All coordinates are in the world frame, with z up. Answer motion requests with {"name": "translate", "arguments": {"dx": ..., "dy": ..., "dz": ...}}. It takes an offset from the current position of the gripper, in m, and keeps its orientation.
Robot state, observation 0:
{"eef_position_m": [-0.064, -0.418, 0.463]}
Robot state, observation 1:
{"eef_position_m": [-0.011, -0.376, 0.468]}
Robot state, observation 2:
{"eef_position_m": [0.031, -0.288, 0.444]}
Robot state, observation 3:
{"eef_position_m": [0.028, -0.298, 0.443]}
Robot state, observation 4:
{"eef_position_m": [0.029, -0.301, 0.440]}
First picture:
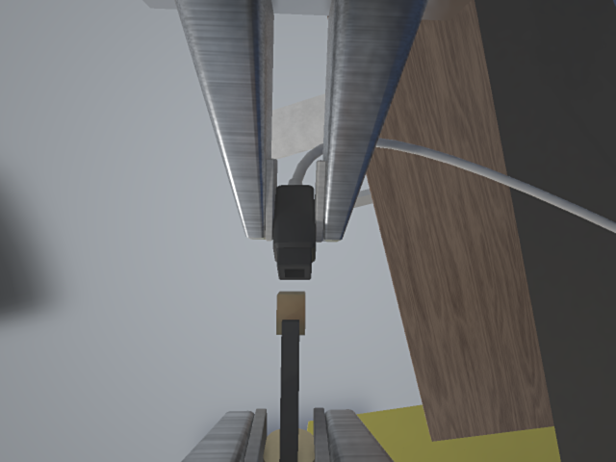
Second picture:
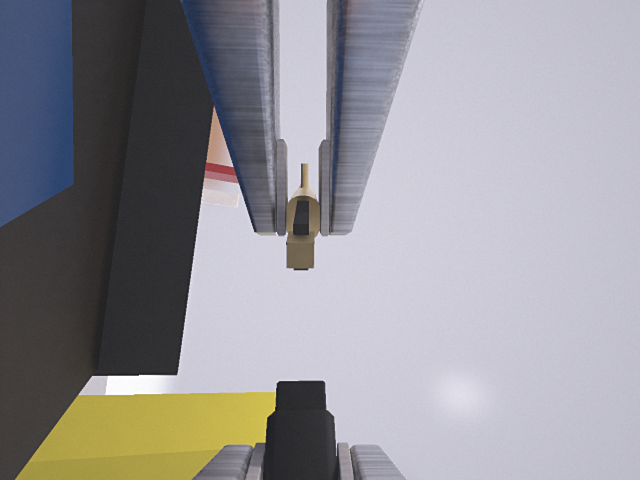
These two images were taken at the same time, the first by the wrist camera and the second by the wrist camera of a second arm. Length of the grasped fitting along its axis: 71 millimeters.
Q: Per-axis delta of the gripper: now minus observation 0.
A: [0.093, 0.117, -0.023]
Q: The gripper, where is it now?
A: [0.029, -0.301, 0.440]
